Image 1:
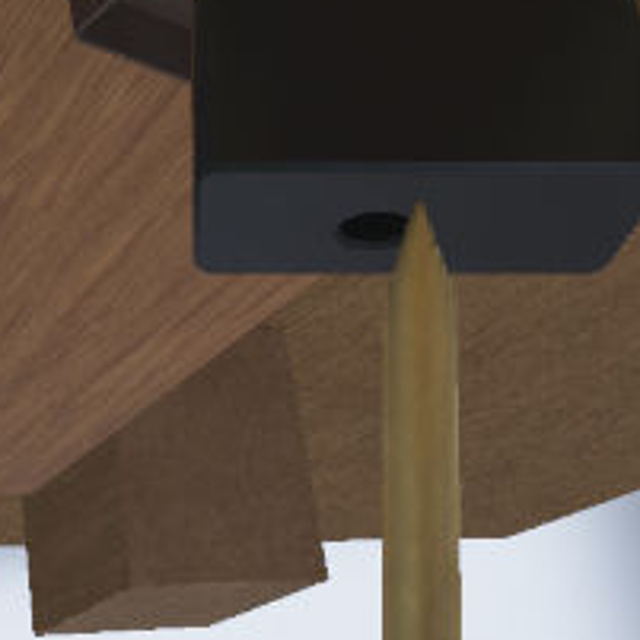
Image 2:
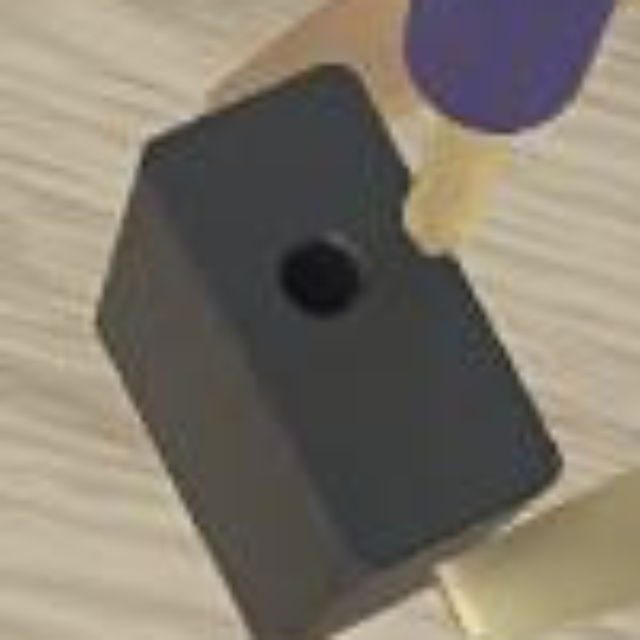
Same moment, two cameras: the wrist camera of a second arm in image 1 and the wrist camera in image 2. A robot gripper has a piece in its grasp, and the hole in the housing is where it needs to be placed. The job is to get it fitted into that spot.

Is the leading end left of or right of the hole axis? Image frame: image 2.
right
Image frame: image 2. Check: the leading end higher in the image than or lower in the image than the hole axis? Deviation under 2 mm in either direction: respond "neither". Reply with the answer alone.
neither
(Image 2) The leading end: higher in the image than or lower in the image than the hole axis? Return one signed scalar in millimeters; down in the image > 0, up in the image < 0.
-1
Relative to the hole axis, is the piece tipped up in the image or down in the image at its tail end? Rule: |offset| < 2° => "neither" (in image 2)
neither
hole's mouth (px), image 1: (374, 231)
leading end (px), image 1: (419, 204)
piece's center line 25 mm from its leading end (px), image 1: (421, 579)
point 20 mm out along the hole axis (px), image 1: (394, 497)
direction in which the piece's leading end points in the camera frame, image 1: [0.06, -0.95, 0.32]
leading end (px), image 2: (430, 252)
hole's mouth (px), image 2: (323, 274)
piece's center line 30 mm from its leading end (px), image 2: (488, 71)
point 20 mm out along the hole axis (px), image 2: (383, 168)
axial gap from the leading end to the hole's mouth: 2 mm
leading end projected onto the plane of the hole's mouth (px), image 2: (425, 259)
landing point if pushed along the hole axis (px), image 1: (417, 185)
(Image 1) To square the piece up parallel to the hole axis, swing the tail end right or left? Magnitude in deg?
right, 4.3°
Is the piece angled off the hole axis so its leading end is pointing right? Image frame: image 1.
yes
